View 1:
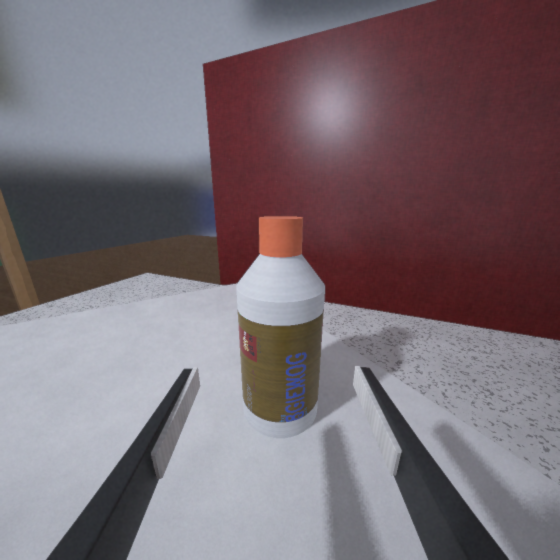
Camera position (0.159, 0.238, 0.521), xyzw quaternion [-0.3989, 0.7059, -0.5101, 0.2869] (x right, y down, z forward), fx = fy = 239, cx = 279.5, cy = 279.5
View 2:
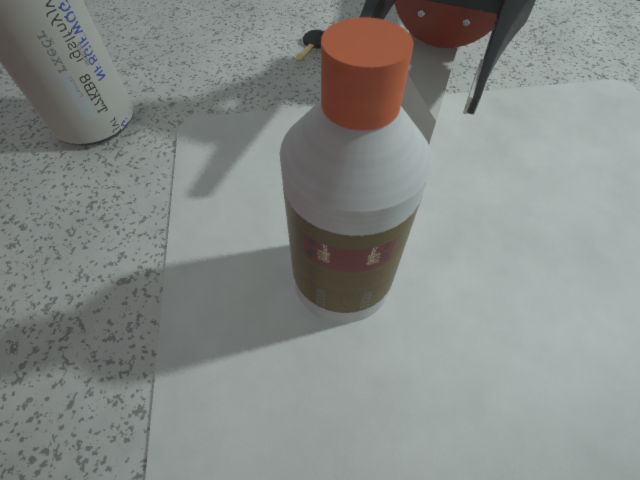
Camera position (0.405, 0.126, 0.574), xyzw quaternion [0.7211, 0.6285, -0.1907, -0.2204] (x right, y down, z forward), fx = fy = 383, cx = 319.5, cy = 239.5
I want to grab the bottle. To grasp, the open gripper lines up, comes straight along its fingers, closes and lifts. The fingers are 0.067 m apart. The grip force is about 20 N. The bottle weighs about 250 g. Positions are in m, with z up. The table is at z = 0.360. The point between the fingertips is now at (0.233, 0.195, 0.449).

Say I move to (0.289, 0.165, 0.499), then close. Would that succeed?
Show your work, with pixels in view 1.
Open fingertips: (217, 238) and (325, 238)
Their height above the table: 0.139 m
Way in: clear.
The fingers overlap it by 0.006 m from their tips.
They meet a corner or a slope.
That's too steep for friction to hold.
Answer: No

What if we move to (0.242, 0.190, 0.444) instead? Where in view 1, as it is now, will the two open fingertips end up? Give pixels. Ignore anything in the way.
(206, 370) and (345, 369)

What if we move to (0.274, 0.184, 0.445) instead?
(202, 333) and (313, 332)

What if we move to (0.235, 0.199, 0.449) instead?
(187, 377) and (343, 376)

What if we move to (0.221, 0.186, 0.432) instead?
(231, 419) and (385, 417)

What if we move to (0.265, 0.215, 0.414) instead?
(154, 407) and (277, 406)

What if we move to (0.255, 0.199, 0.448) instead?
(179, 355) and (312, 354)

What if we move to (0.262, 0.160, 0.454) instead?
(246, 319) and (357, 318)

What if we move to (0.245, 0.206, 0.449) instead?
(166, 368) and (314, 367)
